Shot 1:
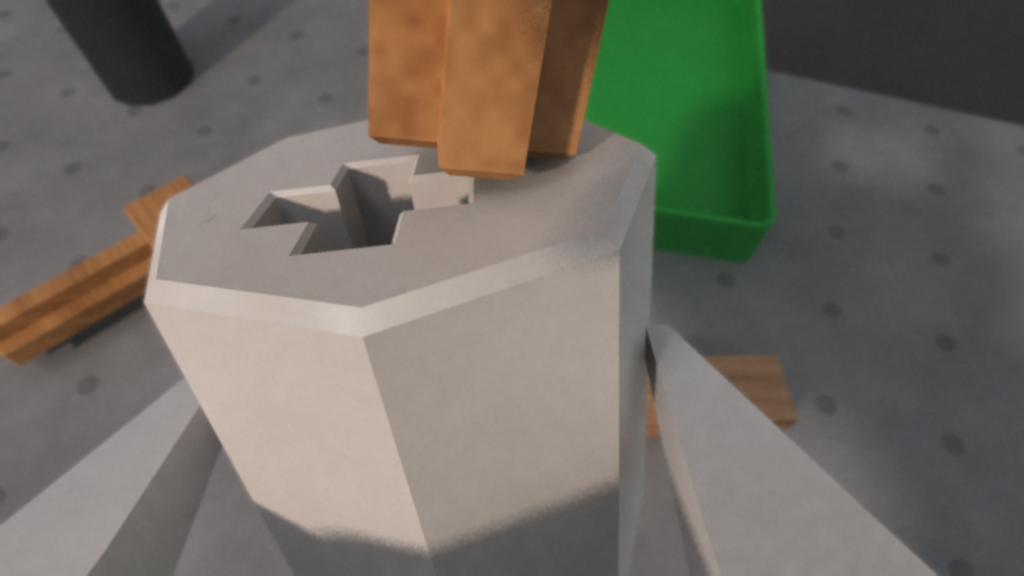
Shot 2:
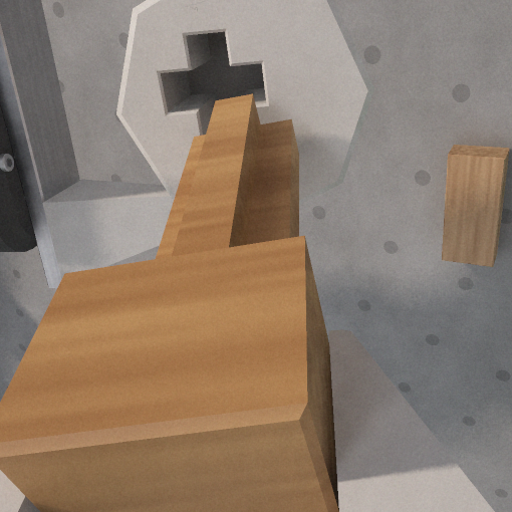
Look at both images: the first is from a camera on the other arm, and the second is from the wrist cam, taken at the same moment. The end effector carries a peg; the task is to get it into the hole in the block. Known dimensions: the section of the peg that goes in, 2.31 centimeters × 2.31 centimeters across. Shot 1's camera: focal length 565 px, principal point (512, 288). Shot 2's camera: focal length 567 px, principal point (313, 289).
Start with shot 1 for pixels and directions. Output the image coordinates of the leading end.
(471, 142)

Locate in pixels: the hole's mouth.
(364, 197)

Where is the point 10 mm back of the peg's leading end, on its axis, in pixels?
(481, 53)

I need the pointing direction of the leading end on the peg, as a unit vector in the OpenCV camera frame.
[-0.14, 0.83, 0.54]

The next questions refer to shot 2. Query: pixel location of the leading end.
(247, 142)

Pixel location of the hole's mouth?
(213, 88)

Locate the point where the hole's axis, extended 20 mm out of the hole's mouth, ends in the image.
(199, 101)

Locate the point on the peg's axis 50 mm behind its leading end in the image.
(227, 275)

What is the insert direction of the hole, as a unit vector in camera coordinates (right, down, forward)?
[-0.02, -0.44, 0.90]

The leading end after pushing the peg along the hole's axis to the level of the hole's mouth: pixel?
(248, 140)

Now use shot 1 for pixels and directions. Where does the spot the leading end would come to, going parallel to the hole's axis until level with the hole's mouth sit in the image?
(475, 164)

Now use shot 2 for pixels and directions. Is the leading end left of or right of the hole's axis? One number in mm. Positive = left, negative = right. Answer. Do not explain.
-7

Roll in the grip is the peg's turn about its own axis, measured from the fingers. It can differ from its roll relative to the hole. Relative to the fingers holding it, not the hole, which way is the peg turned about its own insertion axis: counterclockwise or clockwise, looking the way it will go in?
Counterclockwise

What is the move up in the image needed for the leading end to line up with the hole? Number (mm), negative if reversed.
12

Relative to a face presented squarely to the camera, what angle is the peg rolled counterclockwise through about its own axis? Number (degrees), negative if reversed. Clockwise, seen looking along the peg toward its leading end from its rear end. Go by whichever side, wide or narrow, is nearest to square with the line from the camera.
22.2

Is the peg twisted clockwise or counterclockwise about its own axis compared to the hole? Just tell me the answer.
Counterclockwise

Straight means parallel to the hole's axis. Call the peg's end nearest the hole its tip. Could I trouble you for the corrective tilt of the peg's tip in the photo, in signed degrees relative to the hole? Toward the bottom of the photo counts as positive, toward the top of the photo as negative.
+14.0°

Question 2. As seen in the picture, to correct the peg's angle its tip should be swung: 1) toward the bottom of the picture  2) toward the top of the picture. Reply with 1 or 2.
1

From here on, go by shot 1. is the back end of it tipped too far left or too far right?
right

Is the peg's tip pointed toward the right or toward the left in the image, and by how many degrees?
Toward the left, 13.5°
